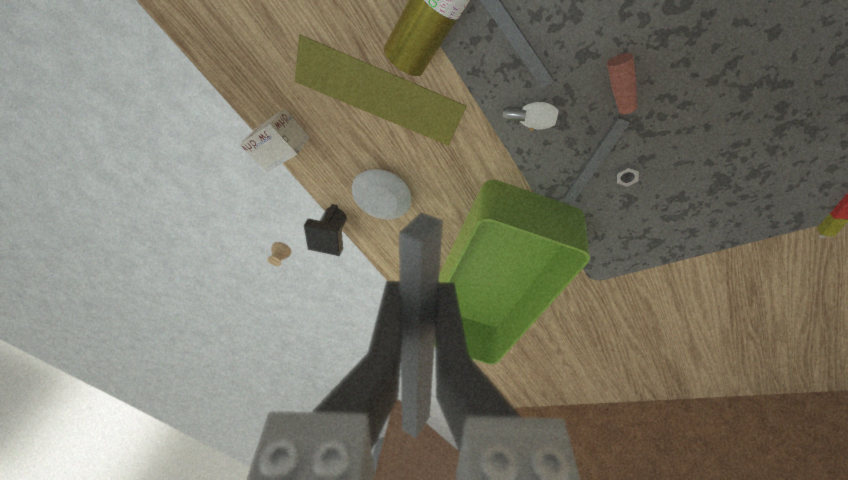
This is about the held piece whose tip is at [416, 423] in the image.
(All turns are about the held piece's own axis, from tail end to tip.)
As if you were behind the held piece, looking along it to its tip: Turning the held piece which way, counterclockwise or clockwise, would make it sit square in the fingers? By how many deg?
Counterclockwise, 31°
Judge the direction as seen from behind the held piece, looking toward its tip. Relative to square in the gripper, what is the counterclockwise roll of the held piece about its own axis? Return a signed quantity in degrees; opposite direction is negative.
-31
